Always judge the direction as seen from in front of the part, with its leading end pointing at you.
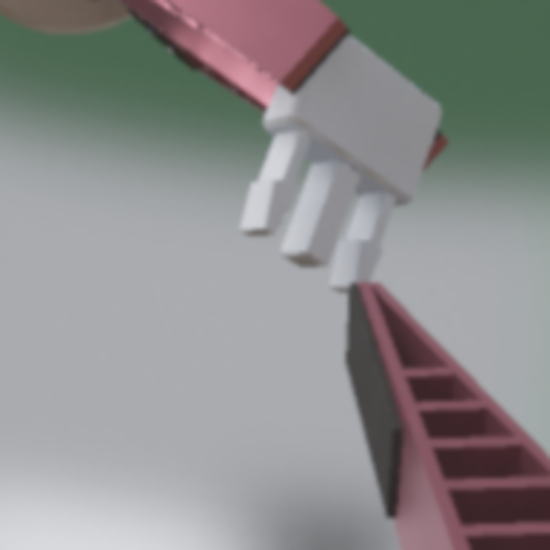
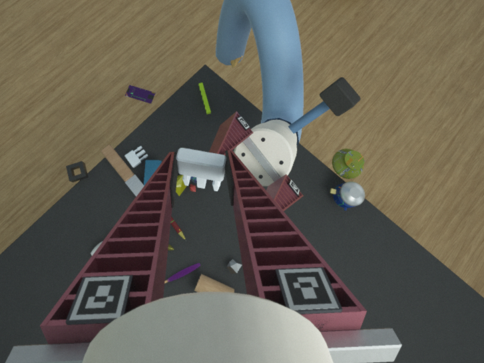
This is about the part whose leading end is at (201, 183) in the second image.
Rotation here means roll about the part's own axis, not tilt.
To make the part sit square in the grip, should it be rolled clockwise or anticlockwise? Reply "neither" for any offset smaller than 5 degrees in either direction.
Clockwise
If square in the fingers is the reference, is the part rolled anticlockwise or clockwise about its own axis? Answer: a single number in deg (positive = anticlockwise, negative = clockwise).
14
